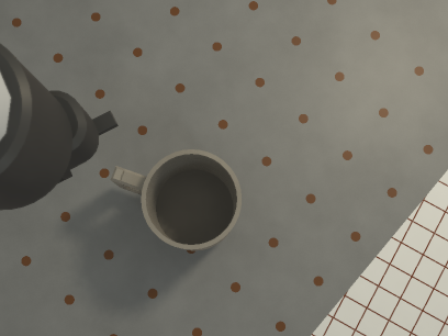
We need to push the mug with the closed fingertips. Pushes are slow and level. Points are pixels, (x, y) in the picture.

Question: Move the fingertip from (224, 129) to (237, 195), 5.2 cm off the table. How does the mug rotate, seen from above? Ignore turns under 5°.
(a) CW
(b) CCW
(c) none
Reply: a
